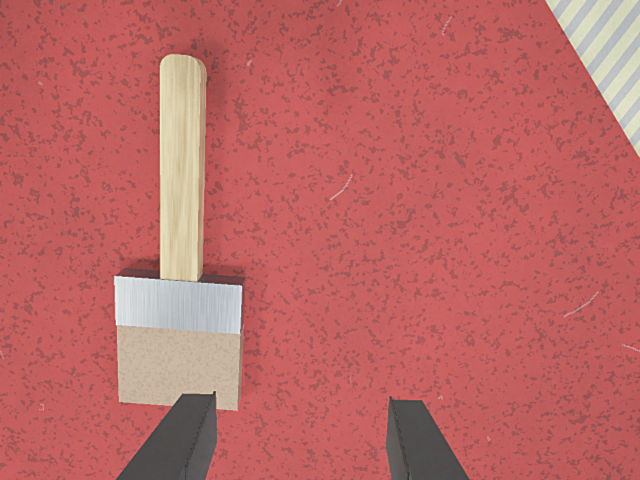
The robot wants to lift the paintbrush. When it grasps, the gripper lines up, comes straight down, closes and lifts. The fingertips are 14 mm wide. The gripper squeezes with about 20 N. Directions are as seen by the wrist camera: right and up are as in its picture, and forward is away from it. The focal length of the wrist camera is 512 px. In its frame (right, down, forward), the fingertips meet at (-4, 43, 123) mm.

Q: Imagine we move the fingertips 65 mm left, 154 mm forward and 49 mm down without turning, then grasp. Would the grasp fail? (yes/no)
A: yes

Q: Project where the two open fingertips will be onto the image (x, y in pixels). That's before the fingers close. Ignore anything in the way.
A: (155, 409) and (230, 411)

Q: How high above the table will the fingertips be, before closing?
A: 7 mm
